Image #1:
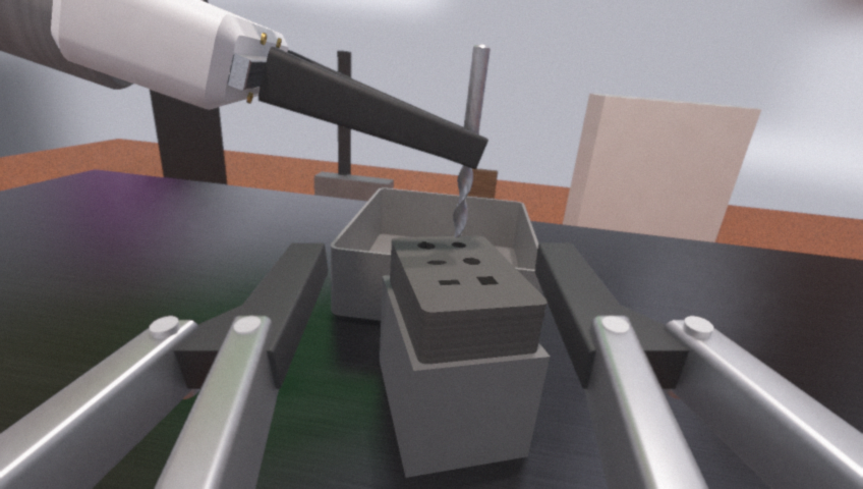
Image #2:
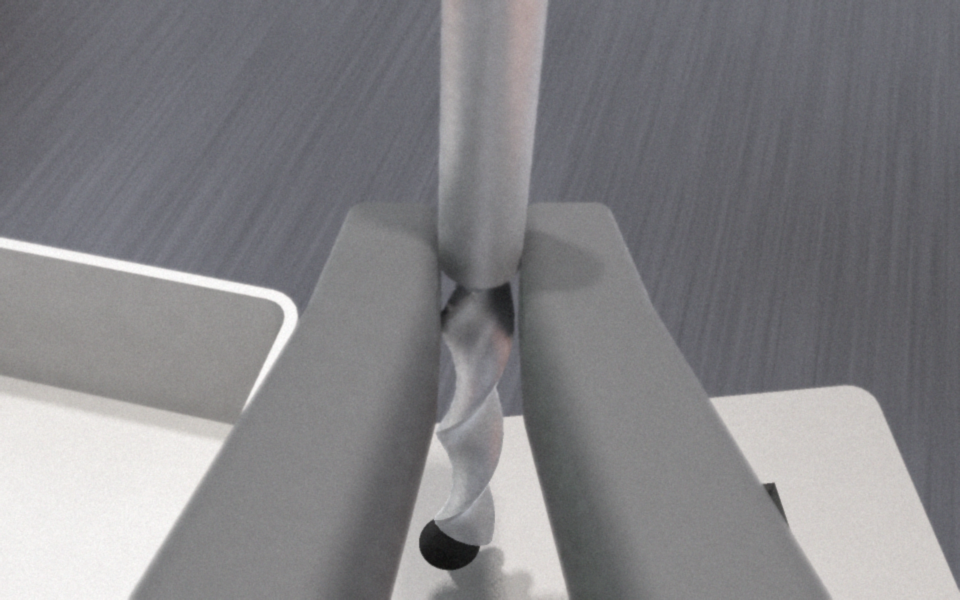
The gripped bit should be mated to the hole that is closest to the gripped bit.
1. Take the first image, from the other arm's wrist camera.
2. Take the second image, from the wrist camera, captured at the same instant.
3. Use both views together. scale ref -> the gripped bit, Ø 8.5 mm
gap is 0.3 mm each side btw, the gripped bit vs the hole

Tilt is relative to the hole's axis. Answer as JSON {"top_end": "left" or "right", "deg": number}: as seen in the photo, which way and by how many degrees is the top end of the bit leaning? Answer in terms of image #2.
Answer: {"top_end": "right", "deg": 2.3}
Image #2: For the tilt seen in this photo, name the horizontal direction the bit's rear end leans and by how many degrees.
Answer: Right, 2.3°
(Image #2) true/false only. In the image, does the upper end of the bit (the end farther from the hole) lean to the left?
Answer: false
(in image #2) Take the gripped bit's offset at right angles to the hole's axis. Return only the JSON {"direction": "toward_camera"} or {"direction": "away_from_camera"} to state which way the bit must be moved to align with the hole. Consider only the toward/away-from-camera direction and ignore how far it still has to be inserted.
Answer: {"direction": "away_from_camera"}
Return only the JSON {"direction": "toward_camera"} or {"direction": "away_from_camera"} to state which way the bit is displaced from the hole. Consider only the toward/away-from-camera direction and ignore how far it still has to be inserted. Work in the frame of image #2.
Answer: {"direction": "toward_camera"}
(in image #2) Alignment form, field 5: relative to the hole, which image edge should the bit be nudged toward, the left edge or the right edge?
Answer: Left edge
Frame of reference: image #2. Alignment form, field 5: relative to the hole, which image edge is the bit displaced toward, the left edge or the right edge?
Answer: Right edge
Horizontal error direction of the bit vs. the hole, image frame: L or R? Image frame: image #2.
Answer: R
